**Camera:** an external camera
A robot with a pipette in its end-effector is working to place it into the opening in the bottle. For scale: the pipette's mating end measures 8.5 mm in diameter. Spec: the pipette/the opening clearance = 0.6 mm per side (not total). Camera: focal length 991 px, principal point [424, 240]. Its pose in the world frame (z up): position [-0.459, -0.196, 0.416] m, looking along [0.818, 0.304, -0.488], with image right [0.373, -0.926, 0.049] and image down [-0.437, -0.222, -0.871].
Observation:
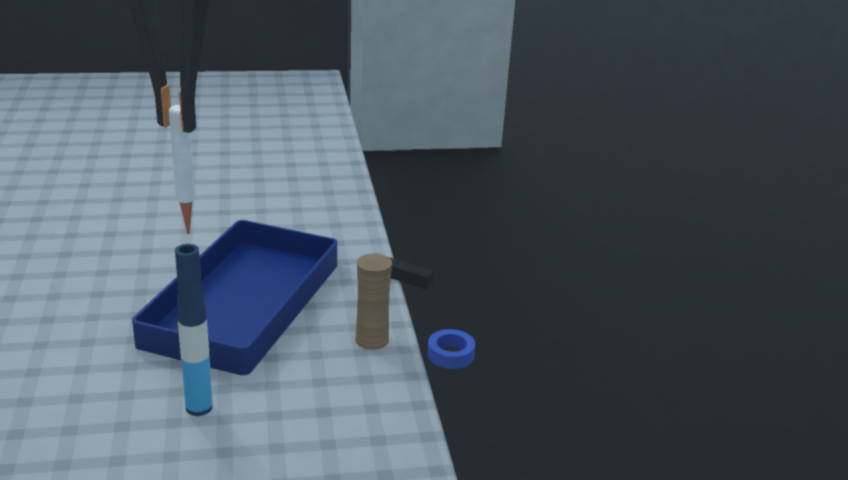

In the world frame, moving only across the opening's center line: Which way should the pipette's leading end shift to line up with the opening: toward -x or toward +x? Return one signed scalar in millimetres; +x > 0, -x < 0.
-3.0

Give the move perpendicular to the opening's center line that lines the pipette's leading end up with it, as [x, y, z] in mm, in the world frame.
[-3.0, -0.1, 0.0]

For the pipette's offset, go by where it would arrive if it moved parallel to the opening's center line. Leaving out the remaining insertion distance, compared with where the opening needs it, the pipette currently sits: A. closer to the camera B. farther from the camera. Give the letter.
B

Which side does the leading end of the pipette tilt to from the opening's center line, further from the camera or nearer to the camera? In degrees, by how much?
0 deg

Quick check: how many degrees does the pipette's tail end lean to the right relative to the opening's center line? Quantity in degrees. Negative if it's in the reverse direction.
0

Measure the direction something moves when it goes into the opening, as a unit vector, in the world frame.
[0.00, 0.00, -1.00]

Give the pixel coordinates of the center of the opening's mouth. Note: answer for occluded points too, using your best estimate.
[186, 249]

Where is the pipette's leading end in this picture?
[188, 233]

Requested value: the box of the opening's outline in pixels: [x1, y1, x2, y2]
[178, 245, 194, 253]

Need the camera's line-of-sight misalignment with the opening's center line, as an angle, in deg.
60 deg

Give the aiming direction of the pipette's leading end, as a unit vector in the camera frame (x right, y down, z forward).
[-0.05, 0.87, 0.49]

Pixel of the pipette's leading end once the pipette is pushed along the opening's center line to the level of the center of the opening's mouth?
[189, 247]
